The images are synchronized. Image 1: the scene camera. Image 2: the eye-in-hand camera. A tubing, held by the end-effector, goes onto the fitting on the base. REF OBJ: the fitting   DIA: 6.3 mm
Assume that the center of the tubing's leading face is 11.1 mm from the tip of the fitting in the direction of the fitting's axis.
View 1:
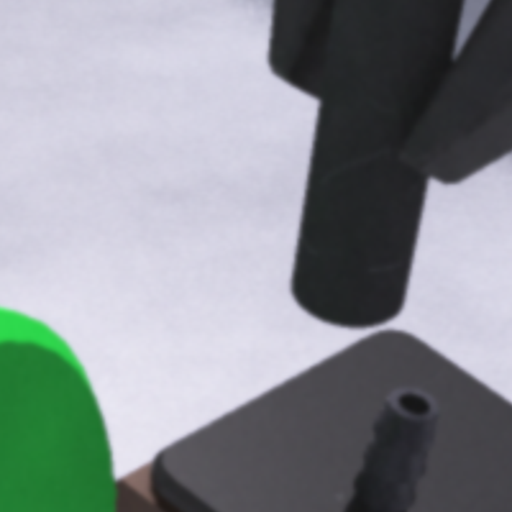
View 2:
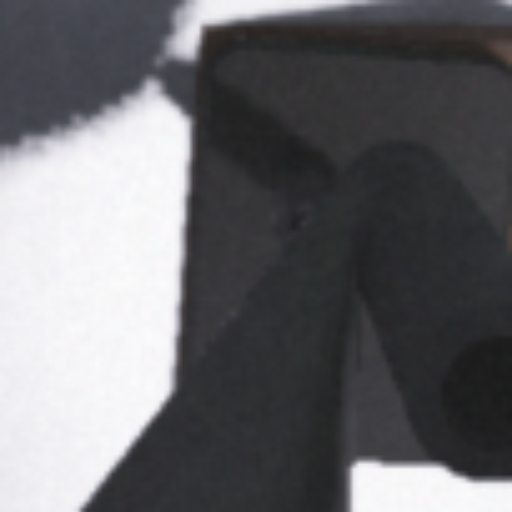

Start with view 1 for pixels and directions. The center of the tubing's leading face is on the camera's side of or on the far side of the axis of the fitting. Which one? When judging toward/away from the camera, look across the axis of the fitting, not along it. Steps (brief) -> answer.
View 1: leading end at (347, 294), fitting at (414, 403)
View 2: leading end at (396, 203), fitting at (306, 229)
Let g be the gap along the axis, d the offset away from view 1's camera, and s the offset to the right in view 1
s ≈ -9.0 mm
In view 1 it looks 7.4 mm out along the axis: 0.8 g + 0.59 d + 0.02 s = 7.4
In view 2 it looks -1.9 mm out along the axis: 0.32 g + 0.87 d + 0.37 s = -1.9
Solving: g = 11.3 mm, d = -2.5 mm
Final answer: Camera's side

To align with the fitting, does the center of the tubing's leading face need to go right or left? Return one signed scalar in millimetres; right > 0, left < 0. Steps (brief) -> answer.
Leading end at (347, 294), fitting at (414, 403)
Gap along the axis ≈ 11.1 mm
Pushed straight on, it lands at (318, 388)
Its miss has a component of 95.9 px left
Scale that way ≈ 10.67 px/mm
Offset = 95.9 / 10.67 = 9.0 mm
Final answer: +9.0

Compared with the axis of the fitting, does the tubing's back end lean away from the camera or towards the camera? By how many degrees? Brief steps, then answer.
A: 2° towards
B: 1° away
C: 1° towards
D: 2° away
If it were straight, the tubing would be seen about 56° from end-on
It's seen about 54° from end-on
Its back end leans 56 - 54 = 2° towards the camera, so its leading end points away from the camera
Final answer: A

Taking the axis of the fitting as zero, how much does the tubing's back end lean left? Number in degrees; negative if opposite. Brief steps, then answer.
Leading end at (347, 294)
20 mm back along its center line: (380, 108)
If it were straight, that would be at (404, 109)
The difference has a component of 23.0 px left
At about 11.75 px/mm, that's 23.0 / 11.75 = 2.0 mm
Its back end leans asin(2.0 / 20) = 6° that way, so its leading end points right
Final answer: +6

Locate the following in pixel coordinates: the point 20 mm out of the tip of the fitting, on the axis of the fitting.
(472, 232)

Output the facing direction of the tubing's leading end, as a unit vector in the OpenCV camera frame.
[-0.15, 0.78, 0.61]

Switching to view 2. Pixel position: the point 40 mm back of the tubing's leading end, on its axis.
(479, 357)

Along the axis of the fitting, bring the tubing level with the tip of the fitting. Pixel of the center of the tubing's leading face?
(390, 164)
